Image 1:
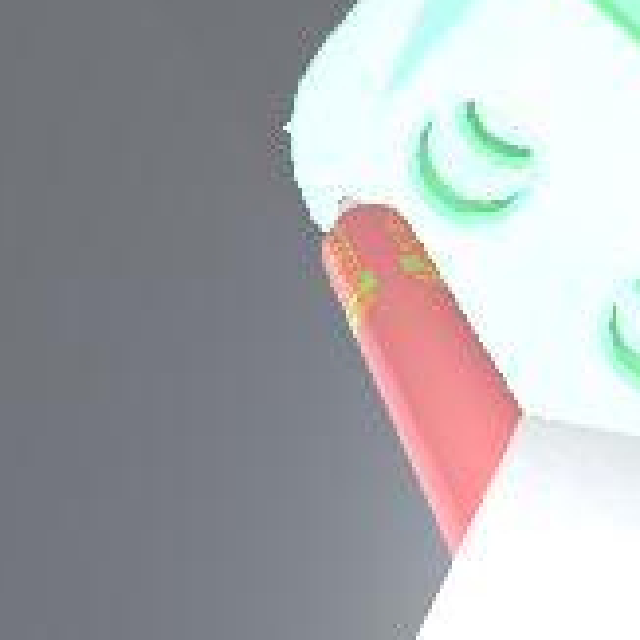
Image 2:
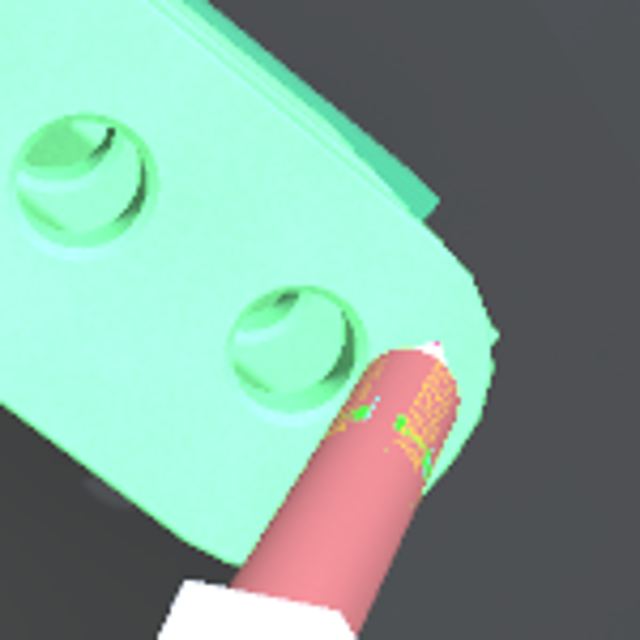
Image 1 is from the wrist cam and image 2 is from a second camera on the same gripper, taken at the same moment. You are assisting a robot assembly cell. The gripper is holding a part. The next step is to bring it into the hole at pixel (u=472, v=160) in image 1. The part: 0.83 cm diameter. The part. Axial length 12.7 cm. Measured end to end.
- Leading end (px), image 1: [343, 198]
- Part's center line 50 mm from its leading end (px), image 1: [446, 396]
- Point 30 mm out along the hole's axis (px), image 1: [402, 245]
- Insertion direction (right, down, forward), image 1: [0.16, -0.14, 0.98]
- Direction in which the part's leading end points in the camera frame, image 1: [-0.24, -0.17, 0.96]
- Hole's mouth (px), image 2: [296, 356]
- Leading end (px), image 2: [436, 345]
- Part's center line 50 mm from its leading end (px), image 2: [325, 552]
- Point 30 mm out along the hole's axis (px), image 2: [372, 481]
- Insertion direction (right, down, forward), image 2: [-0.16, -0.20, 0.97]
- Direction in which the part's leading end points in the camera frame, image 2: [0.24, -0.16, 0.96]
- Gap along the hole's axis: 6.4 mm
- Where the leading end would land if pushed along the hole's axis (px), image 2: [418, 322]
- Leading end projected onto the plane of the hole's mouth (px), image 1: [360, 181]
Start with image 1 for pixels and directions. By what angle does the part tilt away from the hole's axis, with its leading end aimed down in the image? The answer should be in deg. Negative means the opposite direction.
-2
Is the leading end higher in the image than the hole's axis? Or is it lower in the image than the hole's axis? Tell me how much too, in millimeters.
Lower, 2.5 mm
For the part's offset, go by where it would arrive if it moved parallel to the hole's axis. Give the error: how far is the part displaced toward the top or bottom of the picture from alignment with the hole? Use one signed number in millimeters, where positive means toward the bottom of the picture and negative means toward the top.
+2.5 mm
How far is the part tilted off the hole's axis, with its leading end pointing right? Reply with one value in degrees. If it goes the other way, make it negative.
-23
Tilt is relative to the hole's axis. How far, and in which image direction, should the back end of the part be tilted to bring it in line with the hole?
23° to the left
